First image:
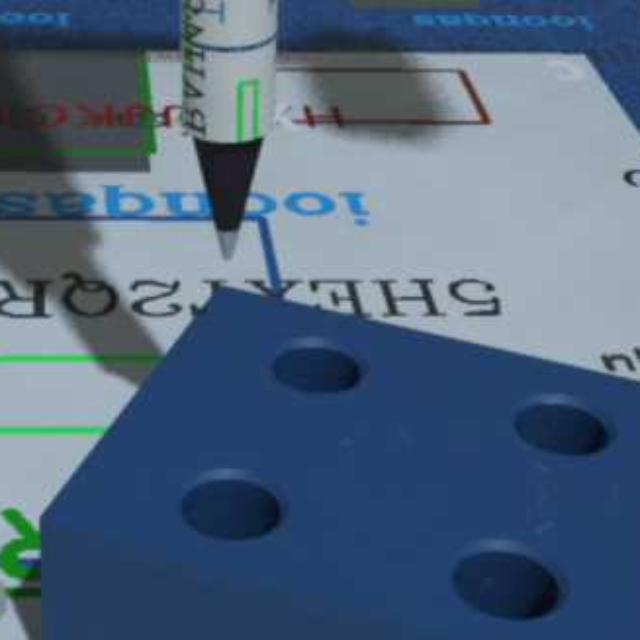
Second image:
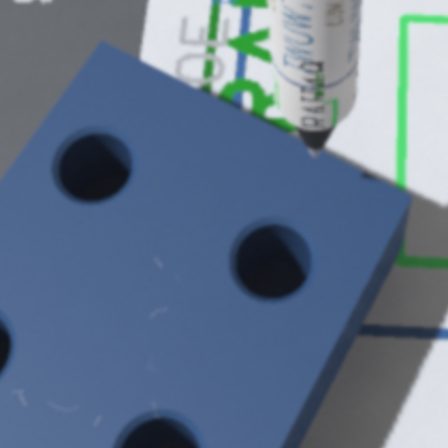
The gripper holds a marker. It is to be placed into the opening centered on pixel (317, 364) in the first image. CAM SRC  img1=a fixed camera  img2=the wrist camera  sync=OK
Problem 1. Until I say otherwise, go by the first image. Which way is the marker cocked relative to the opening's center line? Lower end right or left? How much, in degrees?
Right, 3°
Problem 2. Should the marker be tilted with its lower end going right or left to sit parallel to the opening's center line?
Left
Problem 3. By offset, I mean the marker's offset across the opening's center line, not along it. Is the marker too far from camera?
Yes
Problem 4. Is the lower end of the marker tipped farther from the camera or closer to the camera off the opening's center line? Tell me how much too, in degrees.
Farther, 1°
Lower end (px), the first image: [227, 258]
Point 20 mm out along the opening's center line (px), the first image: [328, 257]
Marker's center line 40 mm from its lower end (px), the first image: [229, 15]
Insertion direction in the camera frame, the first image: [-0.03, 0.80, 0.60]
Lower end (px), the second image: [315, 154]
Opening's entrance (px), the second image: [273, 259]
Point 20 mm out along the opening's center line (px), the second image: [270, 222]
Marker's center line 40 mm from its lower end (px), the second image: [315, 41]
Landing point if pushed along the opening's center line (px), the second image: [315, 186]
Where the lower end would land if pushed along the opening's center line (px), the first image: [222, 341]
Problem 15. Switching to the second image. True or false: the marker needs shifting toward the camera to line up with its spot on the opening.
True
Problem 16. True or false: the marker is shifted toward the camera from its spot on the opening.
False
